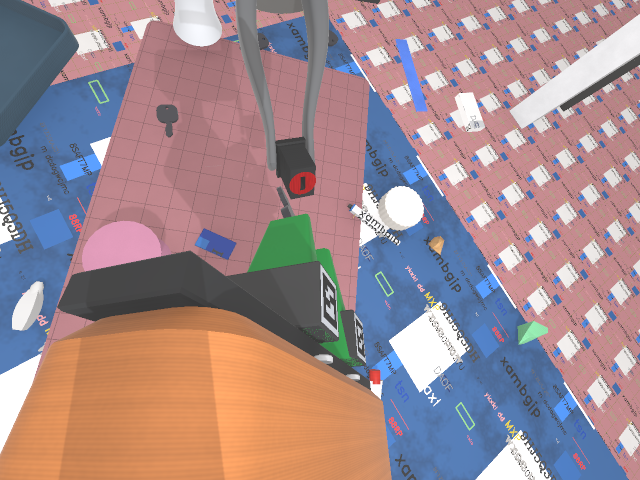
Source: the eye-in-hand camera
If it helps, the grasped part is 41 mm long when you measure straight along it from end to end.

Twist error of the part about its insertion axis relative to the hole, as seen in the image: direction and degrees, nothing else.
counterclockwise 23.4°

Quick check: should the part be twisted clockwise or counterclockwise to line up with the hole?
clockwise

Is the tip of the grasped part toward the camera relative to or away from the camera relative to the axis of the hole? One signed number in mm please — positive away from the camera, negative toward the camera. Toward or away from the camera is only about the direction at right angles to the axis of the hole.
-7

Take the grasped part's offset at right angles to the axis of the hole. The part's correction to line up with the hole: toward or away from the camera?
Away

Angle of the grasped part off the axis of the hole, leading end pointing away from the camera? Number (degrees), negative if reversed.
0.1

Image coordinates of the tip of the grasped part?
(279, 188)

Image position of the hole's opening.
(302, 183)

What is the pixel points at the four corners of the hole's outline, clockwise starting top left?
(300, 177), (305, 176), (305, 189), (300, 190)

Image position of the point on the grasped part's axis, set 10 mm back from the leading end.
(285, 202)

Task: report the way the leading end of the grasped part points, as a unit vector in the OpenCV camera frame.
[-0.34, -0.73, 0.59]

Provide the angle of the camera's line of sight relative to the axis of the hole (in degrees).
43.8

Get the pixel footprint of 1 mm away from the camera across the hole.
1.5

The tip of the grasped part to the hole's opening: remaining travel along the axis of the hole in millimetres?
4 mm

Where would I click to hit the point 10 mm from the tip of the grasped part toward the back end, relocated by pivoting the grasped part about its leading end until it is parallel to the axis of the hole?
(285, 203)

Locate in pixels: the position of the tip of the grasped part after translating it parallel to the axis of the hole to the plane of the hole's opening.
(277, 182)

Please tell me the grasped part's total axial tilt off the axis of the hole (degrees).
0.3
